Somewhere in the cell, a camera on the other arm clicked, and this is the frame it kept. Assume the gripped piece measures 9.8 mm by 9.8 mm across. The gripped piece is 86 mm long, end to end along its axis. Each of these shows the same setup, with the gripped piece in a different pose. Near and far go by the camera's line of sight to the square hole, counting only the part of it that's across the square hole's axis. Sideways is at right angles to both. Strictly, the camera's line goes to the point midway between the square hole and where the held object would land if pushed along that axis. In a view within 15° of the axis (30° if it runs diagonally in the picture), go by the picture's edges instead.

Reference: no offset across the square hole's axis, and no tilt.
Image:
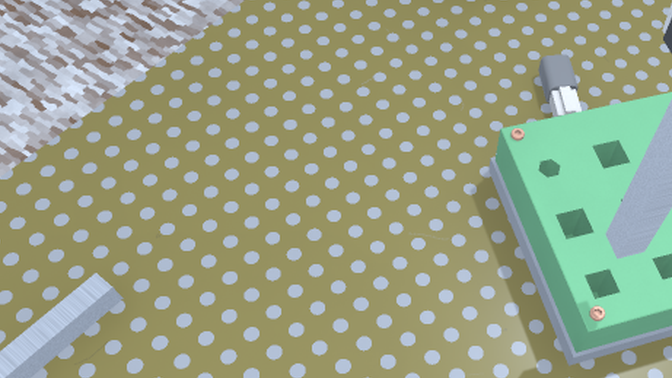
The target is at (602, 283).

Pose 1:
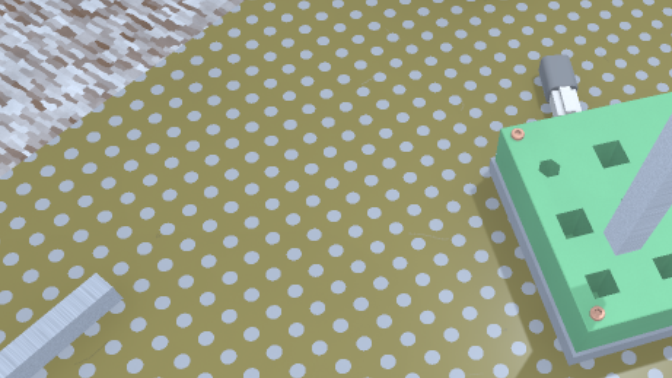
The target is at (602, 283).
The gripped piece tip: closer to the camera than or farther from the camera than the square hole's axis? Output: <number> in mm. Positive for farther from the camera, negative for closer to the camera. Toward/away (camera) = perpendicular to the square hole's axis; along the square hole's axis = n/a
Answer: 4.9
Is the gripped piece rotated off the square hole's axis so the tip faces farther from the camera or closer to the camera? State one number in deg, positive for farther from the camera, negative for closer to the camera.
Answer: -3
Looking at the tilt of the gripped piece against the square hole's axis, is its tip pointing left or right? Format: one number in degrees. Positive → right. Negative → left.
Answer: -3
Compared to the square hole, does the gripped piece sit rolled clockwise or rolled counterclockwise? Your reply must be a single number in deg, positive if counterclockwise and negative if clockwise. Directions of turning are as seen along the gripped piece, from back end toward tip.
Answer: 2
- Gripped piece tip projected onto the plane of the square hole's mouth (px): (604, 272)

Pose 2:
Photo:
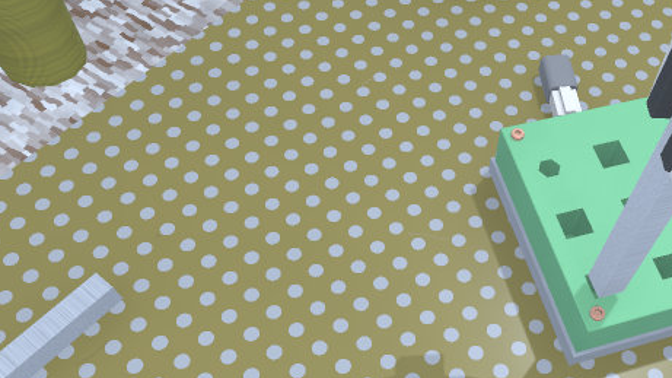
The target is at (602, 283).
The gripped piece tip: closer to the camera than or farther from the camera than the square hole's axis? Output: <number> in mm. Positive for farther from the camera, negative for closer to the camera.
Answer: -1.4
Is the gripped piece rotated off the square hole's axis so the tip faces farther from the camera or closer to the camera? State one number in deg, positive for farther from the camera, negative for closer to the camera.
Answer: -4
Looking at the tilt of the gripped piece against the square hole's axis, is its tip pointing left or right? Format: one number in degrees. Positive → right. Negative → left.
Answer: -1
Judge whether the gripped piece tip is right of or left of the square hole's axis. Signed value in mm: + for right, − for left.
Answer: 1.0
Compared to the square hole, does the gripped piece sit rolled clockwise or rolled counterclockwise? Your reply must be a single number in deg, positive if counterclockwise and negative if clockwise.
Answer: 0
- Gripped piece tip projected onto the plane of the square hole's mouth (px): (603, 287)

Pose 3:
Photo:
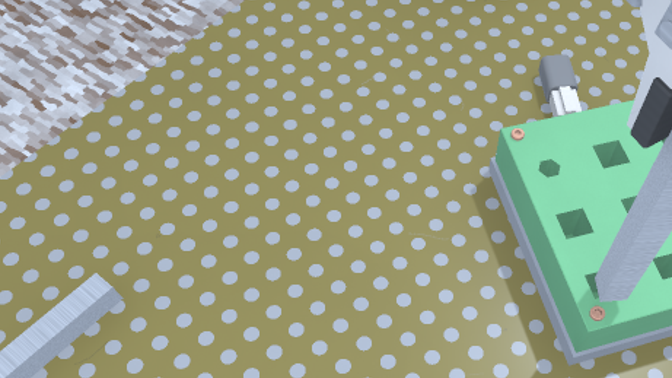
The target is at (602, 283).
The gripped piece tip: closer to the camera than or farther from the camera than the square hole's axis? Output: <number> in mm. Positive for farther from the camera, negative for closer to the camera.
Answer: -3.2
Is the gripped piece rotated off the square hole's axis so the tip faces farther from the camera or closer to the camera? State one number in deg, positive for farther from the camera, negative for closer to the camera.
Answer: 0
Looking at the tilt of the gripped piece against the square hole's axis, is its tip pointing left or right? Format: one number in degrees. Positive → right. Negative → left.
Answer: 0
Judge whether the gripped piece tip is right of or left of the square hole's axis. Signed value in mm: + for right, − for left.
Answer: 3.5
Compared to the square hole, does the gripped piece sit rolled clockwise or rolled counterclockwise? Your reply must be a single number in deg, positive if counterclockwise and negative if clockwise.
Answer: -12
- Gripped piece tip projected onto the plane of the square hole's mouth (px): (607, 294)

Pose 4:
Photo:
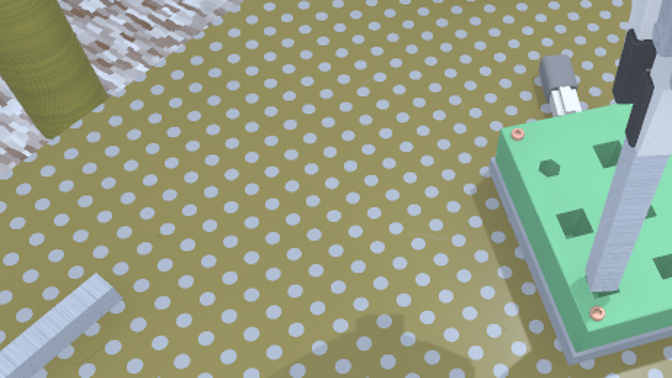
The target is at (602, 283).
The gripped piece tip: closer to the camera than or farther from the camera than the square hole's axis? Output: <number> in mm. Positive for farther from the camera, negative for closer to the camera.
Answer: -1.3
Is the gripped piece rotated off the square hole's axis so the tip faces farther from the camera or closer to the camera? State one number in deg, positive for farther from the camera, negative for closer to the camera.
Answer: -5
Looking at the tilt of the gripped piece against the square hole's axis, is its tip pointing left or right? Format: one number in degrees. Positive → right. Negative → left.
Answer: 6
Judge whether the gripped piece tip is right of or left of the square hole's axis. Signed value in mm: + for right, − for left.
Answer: -1.1
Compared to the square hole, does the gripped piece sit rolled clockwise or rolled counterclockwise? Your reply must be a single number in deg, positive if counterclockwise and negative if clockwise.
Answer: -13
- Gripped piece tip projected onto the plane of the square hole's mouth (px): (598, 285)

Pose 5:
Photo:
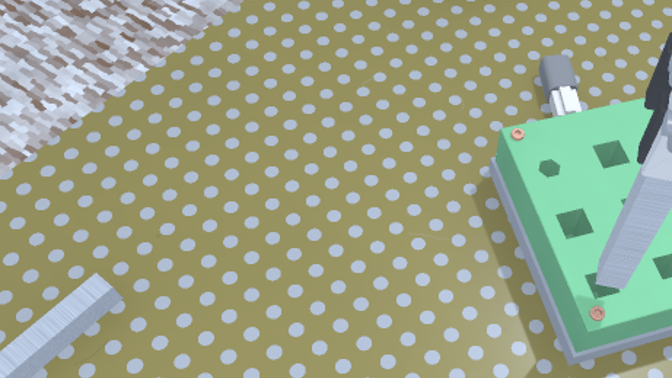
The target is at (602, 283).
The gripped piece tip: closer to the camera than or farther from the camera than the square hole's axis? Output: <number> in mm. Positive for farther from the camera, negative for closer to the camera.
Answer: -3.9
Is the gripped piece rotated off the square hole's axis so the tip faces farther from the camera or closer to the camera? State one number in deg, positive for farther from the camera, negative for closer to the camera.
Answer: 3
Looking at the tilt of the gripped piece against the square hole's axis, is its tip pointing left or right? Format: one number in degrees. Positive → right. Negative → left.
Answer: 1
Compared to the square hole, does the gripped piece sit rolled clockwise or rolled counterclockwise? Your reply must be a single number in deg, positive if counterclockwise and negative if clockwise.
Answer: -30
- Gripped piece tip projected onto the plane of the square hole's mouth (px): (600, 293)

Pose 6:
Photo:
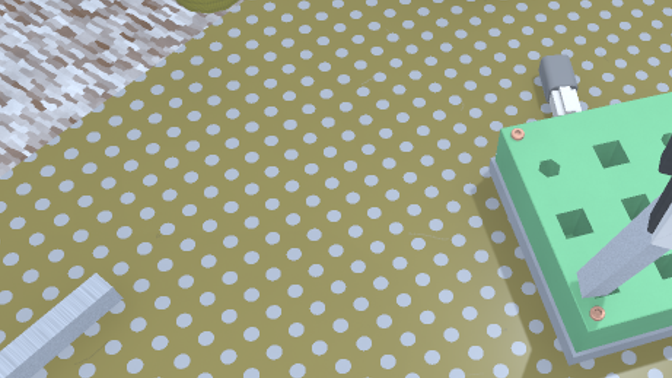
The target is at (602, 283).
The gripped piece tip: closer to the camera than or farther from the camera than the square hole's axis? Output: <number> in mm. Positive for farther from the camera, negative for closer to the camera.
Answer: -3.7
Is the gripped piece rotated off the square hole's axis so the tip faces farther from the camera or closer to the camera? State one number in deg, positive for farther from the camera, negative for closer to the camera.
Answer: 8
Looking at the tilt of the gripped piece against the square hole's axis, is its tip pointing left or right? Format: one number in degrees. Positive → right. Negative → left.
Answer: -10
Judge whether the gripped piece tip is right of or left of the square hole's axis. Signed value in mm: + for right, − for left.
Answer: -3.3
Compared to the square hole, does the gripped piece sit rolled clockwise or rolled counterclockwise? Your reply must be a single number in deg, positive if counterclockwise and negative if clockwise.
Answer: -7
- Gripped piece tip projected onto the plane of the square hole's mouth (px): (590, 287)

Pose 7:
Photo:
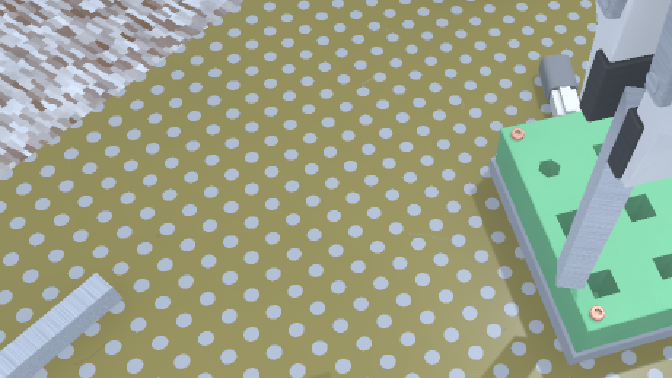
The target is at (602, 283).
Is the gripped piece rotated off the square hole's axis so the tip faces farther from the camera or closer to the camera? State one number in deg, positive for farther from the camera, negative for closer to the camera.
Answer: 0
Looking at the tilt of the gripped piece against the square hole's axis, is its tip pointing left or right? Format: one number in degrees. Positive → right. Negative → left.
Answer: 0
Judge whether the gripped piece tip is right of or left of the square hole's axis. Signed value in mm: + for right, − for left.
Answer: -11.7
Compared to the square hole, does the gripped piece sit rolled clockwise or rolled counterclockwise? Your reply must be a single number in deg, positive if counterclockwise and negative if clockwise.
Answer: -24
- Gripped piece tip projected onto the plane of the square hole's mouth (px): (567, 281)
